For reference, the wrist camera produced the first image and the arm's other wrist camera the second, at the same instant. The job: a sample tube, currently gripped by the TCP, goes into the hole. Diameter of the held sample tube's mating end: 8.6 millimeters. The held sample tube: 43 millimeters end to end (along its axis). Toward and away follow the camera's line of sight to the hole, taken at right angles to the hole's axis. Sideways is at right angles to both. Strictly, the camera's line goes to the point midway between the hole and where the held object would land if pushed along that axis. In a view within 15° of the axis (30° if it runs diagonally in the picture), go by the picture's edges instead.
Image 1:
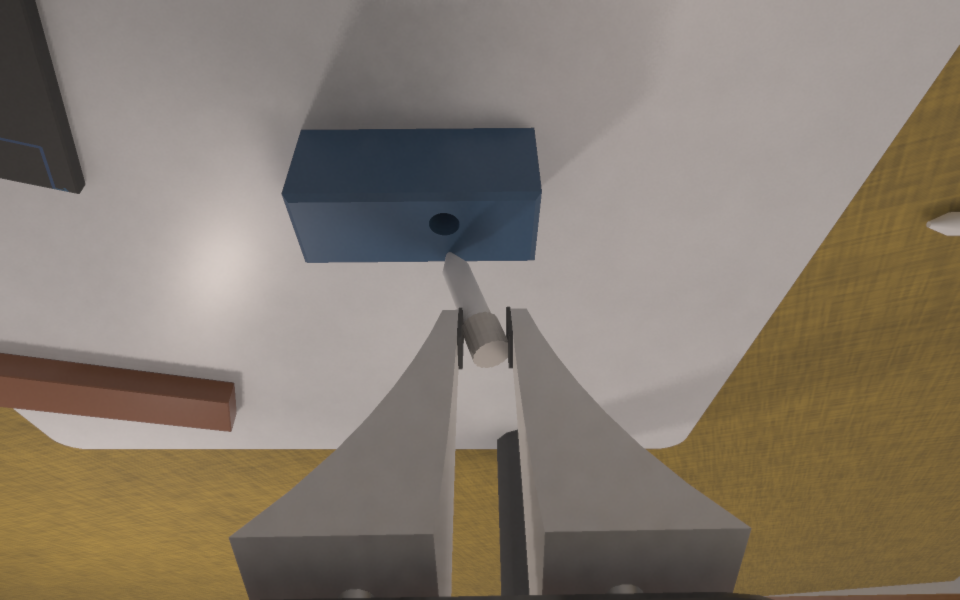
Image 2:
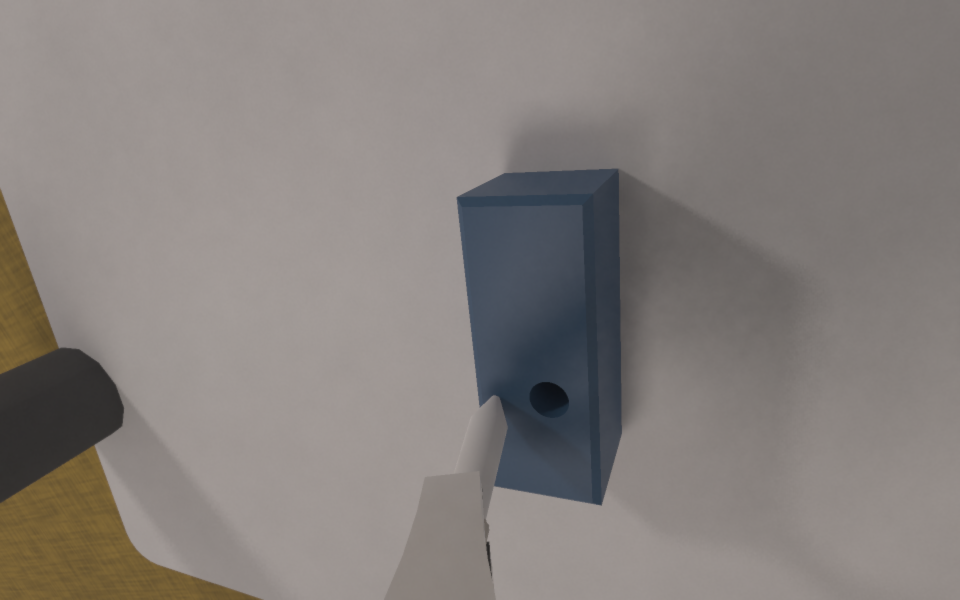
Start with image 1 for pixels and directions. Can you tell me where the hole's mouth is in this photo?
(444, 224)
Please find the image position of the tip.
(449, 254)
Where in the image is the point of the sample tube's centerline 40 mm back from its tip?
(488, 346)
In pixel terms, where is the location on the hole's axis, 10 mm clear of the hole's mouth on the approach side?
(443, 248)
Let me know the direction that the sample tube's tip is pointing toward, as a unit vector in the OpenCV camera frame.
[-0.30, -0.67, 0.68]
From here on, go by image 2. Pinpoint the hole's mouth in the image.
(548, 400)
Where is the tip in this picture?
(495, 398)
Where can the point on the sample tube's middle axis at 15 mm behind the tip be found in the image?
(481, 450)
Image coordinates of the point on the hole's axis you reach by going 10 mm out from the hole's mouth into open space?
(536, 423)
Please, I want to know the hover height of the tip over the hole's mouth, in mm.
0.5 mm
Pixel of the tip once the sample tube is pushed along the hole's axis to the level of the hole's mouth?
(496, 397)
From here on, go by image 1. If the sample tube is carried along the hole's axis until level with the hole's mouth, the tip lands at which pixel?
(449, 253)
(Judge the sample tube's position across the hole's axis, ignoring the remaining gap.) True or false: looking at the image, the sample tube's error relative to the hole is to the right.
True
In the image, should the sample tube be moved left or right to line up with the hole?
Left
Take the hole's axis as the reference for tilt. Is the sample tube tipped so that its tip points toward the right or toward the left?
Its tip points toward the left.
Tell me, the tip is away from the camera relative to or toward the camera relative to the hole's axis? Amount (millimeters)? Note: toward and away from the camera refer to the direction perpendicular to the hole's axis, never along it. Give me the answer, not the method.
away, 12.7 mm
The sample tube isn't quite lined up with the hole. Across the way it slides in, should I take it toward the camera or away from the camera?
toward
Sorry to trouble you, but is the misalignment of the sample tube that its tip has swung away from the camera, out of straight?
Yes
